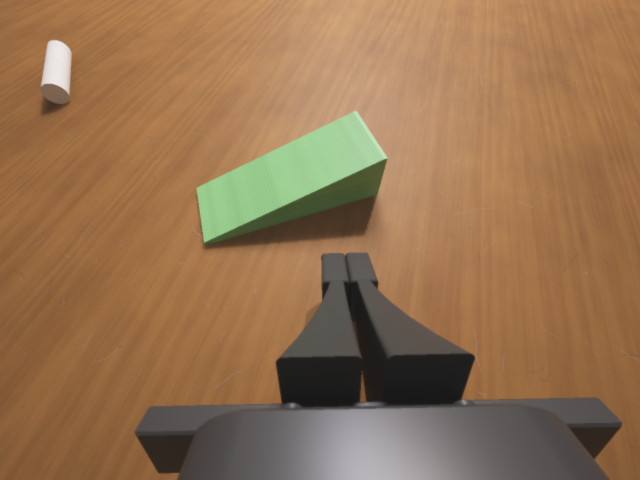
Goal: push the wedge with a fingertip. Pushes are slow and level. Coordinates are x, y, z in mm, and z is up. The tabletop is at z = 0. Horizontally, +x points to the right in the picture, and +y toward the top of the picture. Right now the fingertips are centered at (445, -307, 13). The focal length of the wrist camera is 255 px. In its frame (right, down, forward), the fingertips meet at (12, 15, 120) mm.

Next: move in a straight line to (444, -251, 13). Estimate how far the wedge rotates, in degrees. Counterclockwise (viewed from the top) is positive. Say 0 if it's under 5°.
13

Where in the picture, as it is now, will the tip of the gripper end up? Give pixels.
(337, 179)

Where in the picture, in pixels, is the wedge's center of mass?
(307, 175)

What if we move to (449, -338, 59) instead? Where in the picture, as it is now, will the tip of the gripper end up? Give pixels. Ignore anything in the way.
(375, 315)

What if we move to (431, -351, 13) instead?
(313, 375)

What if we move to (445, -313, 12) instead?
(344, 282)
